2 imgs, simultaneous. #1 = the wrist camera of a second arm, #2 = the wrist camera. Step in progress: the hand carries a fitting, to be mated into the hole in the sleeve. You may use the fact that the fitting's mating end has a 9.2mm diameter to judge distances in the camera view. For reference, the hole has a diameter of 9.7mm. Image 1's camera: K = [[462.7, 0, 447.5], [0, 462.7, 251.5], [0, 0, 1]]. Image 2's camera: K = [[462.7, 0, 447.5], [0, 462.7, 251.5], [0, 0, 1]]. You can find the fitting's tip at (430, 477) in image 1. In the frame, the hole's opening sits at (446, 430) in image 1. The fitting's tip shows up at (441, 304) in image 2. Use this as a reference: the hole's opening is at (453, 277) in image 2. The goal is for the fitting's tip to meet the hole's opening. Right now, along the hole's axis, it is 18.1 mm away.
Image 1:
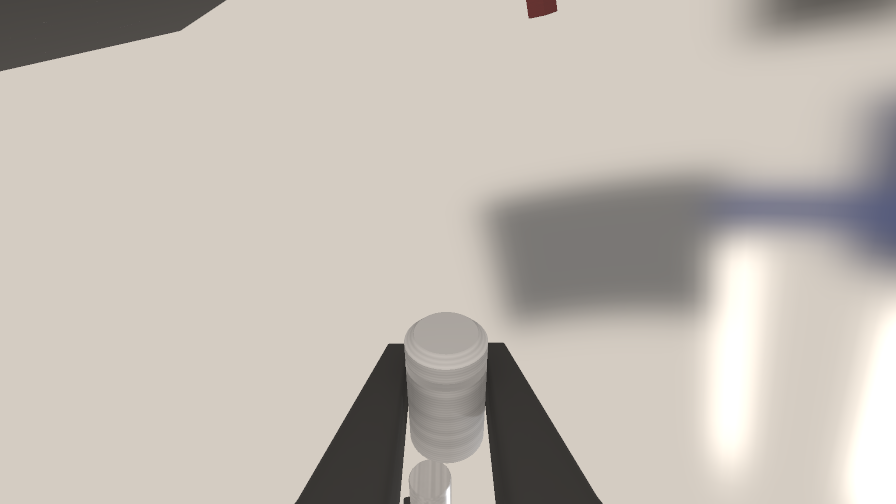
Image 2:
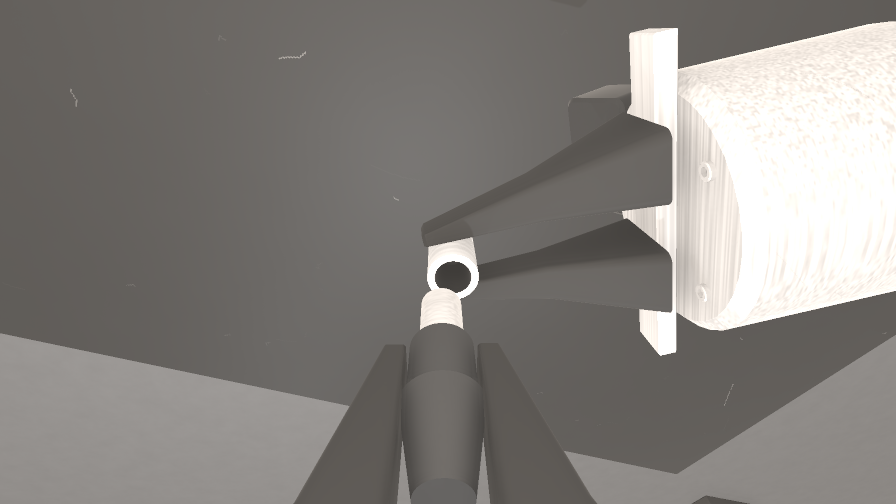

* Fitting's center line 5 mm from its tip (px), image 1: (430, 491)
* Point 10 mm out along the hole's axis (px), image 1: (447, 463)
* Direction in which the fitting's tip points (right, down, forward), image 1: [0.00, -0.86, -0.50]
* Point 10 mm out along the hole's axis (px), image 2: (454, 297)
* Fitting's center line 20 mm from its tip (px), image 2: (442, 360)
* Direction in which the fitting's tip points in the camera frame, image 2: [-0.02, -0.44, 0.90]
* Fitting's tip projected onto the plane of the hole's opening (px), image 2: (440, 267)
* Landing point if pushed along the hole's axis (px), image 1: (427, 419)

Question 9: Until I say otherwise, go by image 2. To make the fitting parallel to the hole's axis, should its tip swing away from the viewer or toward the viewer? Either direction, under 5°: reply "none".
none

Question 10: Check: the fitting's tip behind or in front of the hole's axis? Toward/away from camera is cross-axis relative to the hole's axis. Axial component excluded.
In front

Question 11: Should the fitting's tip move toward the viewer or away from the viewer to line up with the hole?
Away
